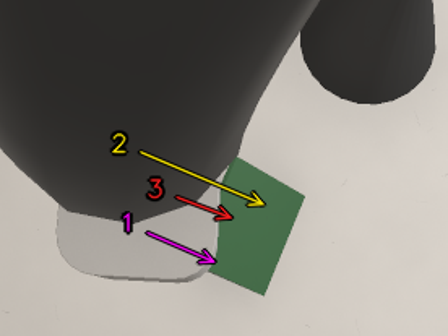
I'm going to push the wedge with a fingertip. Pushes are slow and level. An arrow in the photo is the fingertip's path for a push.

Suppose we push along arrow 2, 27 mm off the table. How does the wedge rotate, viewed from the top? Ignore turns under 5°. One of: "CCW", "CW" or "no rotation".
CW

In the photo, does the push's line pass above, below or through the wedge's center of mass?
Above it

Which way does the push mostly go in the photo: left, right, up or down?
right
